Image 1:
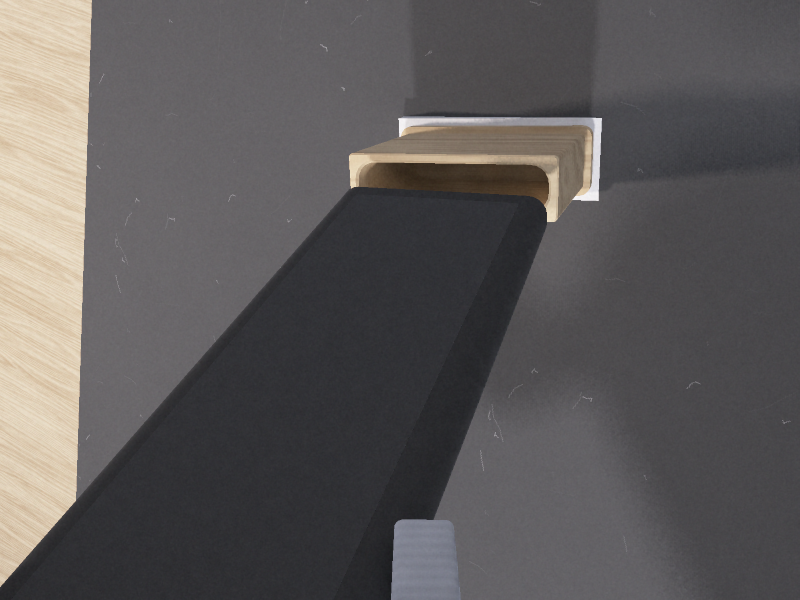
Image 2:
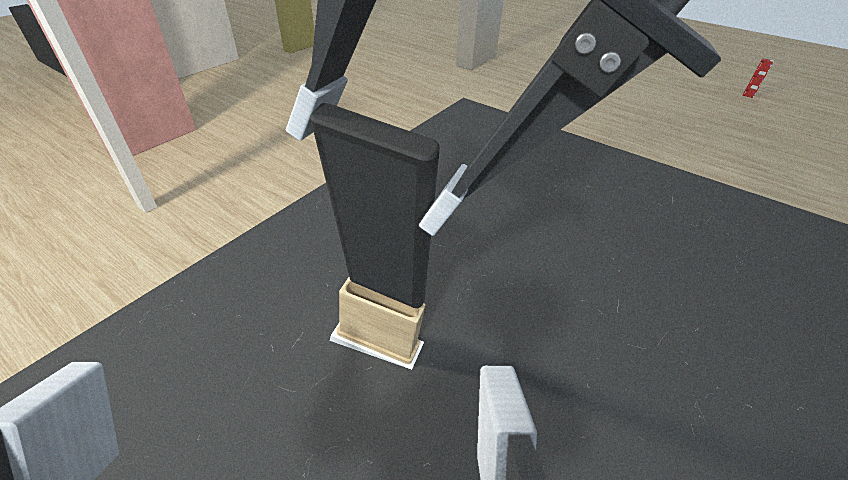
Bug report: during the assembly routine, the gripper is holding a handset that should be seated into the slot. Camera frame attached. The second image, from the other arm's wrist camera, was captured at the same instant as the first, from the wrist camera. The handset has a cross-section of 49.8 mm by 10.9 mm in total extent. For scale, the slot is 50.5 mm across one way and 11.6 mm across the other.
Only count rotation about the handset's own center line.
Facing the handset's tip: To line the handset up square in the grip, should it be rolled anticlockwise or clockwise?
Anticlockwise
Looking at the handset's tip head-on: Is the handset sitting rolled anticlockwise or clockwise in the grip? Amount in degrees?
6° clockwise
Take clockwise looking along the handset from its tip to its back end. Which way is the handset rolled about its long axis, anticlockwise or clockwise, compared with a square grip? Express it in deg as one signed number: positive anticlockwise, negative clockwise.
-6
